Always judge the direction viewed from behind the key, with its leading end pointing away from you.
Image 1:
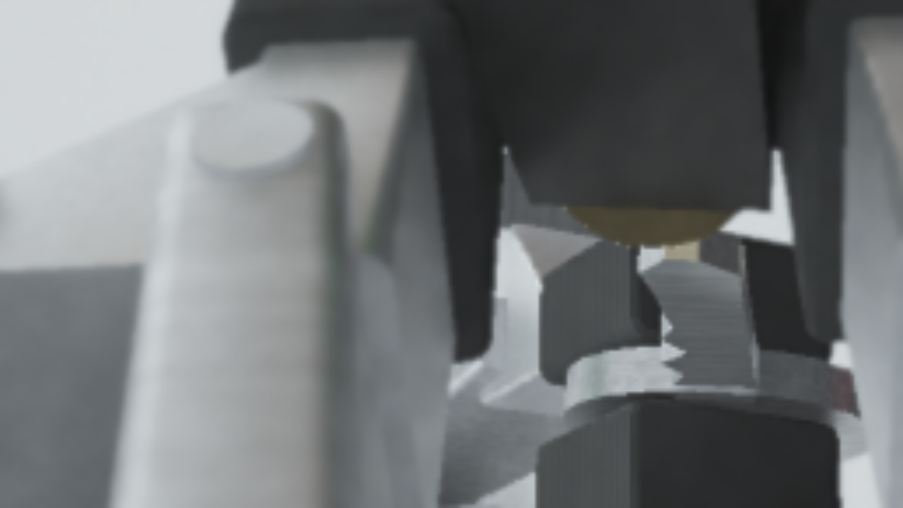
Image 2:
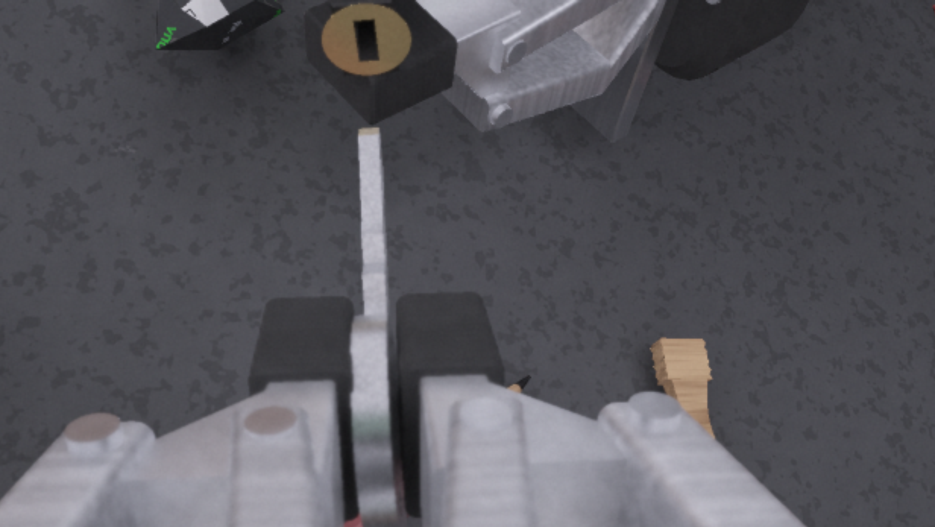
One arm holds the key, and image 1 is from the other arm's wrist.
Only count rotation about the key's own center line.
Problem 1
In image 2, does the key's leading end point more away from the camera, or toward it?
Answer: Away
